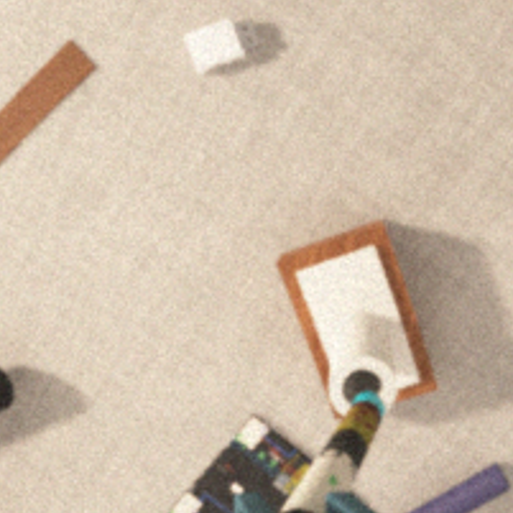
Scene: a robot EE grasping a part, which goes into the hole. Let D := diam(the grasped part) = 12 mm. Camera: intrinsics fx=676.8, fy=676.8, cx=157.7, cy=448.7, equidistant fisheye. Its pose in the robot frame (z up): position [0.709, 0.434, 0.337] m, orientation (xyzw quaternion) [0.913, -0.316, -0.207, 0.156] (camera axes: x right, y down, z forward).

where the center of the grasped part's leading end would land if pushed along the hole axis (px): (369, 401)
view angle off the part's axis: 17°
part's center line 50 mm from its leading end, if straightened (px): (369, 469)
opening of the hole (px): (362, 389)

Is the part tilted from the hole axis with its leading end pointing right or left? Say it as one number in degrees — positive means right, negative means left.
8

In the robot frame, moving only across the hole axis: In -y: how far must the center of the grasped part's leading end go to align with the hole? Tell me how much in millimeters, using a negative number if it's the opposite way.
-5.2

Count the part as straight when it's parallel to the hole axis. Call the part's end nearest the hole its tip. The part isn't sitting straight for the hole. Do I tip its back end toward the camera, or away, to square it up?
Away

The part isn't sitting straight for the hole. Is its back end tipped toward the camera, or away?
Toward

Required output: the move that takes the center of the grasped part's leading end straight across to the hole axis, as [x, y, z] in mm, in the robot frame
[0.7, 5.2, 0.0]
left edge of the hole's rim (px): (341, 389)
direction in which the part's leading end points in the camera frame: [0.42, -0.31, 0.85]
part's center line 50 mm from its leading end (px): (346, 450)

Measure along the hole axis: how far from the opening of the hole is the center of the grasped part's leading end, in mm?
Hard to tell from this far: roughly 0 to 19 mm. A closer look would help.
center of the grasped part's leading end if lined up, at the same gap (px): (362, 395)

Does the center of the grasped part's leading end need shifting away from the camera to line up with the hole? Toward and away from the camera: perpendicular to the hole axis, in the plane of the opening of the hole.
no

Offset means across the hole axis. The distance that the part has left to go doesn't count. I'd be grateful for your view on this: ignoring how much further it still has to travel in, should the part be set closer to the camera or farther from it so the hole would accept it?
closer

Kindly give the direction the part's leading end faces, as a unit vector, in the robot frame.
[0.05, -0.17, -0.98]
